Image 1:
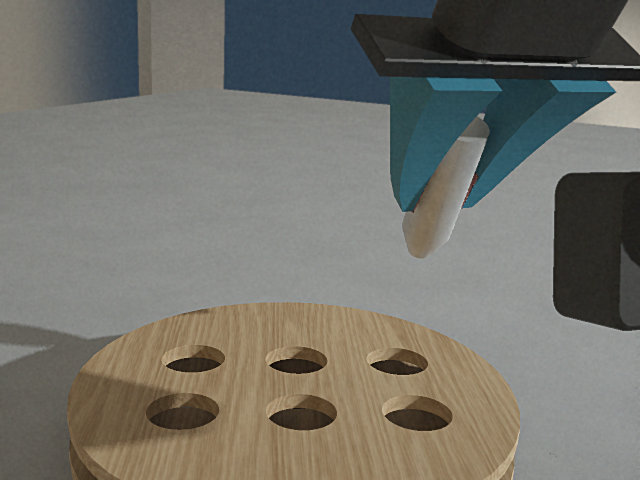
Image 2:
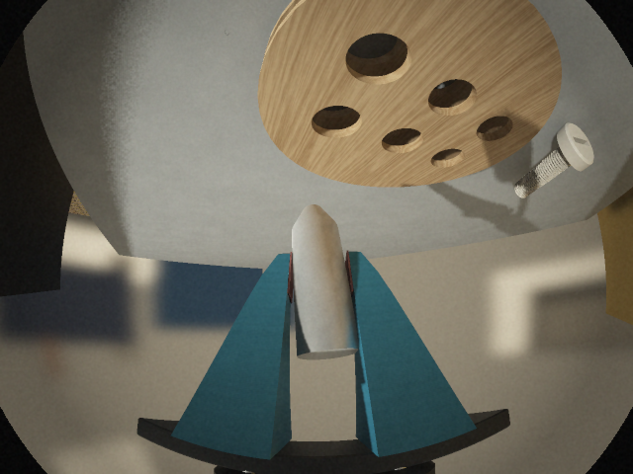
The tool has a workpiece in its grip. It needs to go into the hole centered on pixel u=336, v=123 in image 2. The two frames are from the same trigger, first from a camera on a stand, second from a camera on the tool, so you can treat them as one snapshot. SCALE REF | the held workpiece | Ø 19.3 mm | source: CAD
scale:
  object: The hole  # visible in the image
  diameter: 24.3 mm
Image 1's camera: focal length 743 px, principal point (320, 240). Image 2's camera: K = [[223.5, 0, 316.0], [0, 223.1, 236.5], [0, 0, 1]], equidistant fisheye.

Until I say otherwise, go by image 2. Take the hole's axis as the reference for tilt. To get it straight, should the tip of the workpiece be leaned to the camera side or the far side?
Lean it 27° to the camera side.
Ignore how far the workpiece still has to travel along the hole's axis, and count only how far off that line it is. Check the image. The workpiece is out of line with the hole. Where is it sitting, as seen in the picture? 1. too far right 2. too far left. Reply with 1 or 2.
2
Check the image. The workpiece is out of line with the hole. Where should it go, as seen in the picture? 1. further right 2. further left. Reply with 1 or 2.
1
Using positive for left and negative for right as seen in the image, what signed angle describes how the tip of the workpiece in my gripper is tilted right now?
5°
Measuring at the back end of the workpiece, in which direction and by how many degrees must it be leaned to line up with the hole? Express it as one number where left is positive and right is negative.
+5°
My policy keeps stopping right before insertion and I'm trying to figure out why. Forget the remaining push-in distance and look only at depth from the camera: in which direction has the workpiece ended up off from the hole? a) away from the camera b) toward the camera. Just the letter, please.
a
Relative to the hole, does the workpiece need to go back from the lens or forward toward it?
Forward toward the lens, 11.0 mm.
